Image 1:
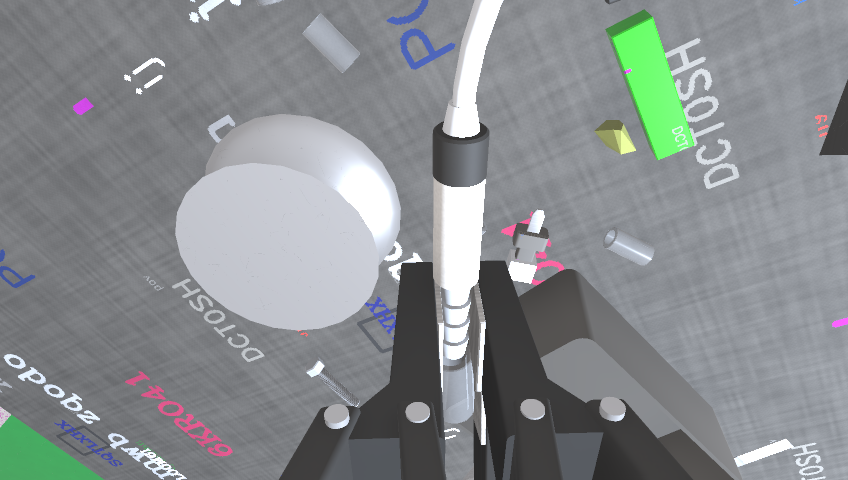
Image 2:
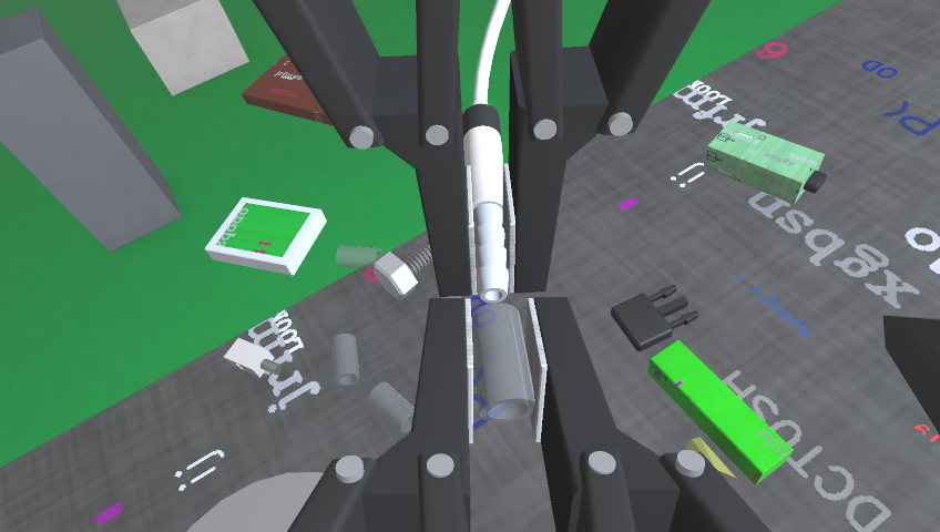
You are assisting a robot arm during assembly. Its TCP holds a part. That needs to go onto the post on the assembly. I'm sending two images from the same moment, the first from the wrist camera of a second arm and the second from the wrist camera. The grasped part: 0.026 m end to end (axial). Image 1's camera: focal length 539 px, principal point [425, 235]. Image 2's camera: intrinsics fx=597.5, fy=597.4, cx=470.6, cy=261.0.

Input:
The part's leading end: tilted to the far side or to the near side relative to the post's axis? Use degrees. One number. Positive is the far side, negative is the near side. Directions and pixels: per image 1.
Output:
-1
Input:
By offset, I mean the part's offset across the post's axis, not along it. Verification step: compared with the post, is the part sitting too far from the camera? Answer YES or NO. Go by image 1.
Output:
YES
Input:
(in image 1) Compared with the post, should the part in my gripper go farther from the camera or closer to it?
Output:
It should go closer to the camera.
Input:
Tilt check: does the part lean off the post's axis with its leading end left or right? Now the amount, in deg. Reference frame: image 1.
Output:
4° left
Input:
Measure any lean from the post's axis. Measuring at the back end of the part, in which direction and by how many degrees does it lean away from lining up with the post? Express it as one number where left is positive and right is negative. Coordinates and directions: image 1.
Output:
-4°
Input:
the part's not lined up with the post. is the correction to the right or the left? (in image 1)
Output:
to the right
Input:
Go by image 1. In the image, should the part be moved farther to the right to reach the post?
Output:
Yes
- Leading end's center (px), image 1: [450, 353]
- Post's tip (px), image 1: [453, 350]
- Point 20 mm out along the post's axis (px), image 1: [451, 393]
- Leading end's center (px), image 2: [493, 316]
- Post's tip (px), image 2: [493, 295]
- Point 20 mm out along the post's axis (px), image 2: [499, 365]
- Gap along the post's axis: 4.6 mm
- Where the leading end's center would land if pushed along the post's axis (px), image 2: [492, 301]
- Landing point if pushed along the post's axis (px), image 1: [451, 343]
